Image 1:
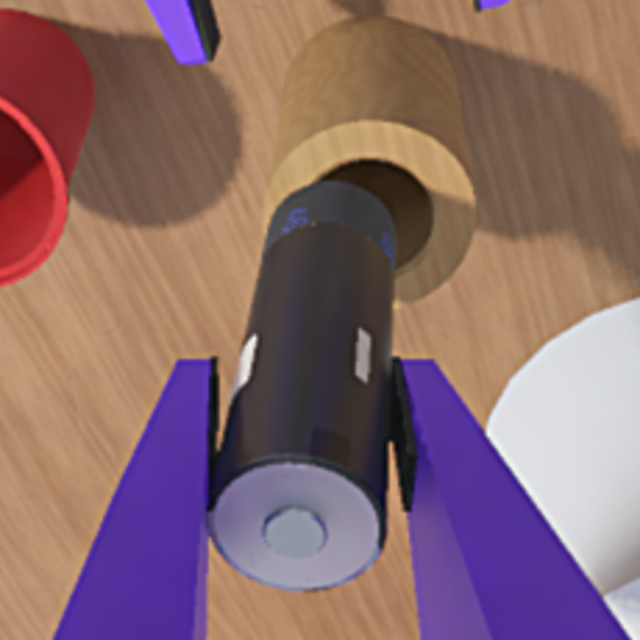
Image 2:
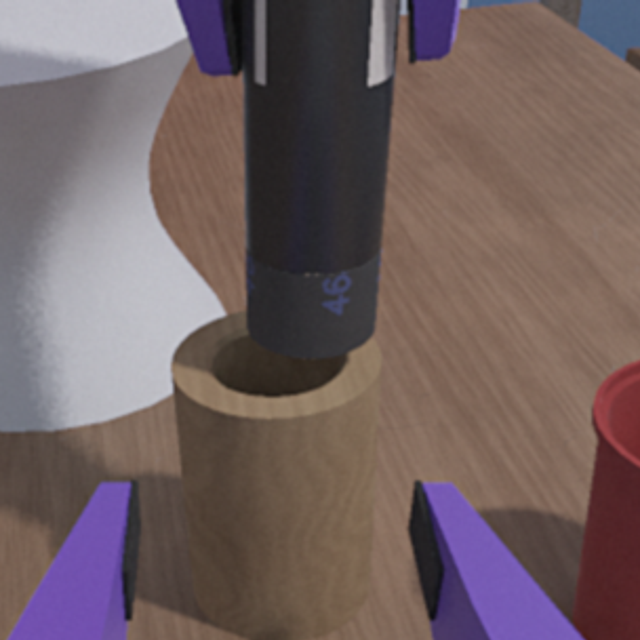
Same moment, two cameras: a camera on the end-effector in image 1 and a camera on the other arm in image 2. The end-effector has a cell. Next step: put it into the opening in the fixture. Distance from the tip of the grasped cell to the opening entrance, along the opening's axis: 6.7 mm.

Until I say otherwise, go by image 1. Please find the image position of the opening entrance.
(368, 221)
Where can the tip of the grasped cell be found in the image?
(331, 239)
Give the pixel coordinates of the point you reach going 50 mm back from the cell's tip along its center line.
(308, 423)
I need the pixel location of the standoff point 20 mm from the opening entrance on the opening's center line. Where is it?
(368, 283)
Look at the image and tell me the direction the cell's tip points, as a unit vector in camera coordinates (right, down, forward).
[0.11, -0.59, 0.80]
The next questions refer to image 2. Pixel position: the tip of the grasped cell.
(310, 325)
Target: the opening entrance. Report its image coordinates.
(275, 358)
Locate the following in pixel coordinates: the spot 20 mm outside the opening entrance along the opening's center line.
(272, 247)
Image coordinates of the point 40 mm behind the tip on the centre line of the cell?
(318, 69)
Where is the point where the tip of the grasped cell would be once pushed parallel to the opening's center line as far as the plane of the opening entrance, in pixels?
(310, 361)
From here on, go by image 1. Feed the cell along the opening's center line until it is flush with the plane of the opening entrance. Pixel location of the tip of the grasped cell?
(332, 219)
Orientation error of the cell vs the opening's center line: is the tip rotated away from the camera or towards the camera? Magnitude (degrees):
Away, 1°
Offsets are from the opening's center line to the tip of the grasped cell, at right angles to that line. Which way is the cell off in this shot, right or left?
It's off to the left.
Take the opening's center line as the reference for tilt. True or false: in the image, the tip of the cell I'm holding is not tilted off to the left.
True
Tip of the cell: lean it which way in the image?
Left
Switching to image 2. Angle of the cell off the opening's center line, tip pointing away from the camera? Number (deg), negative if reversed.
+1
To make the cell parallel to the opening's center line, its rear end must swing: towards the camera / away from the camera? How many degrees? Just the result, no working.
Away, 1°
